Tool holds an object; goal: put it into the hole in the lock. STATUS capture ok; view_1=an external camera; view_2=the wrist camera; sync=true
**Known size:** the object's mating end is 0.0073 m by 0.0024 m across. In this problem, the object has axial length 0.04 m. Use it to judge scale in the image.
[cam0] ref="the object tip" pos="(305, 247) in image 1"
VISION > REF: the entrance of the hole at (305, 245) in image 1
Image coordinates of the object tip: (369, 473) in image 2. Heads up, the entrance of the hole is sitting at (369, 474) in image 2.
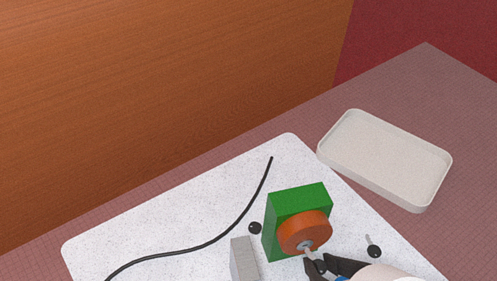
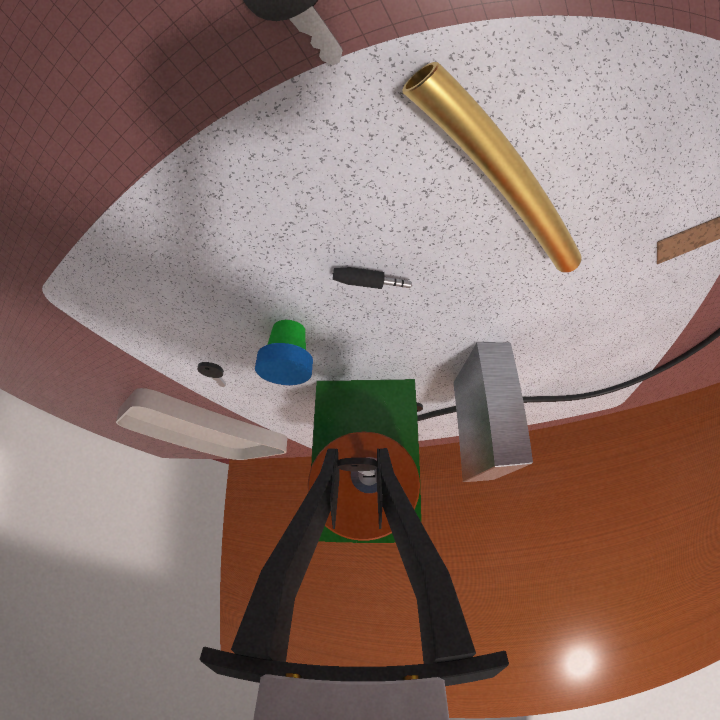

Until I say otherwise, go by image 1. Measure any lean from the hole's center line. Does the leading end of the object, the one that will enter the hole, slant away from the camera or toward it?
toward
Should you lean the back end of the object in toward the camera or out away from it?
toward
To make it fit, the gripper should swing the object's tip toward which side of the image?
Right
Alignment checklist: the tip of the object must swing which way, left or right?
right
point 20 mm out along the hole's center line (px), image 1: (310, 259)
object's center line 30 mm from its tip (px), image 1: (318, 267)
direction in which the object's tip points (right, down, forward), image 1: [-0.45, -0.68, 0.58]
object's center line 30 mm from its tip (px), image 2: (357, 464)
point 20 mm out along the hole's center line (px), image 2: (368, 469)
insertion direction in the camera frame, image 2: [0.06, 0.48, 0.88]
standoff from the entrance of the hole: 3.2 mm
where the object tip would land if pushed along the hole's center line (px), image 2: (369, 474)
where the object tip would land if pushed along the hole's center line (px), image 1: (304, 245)
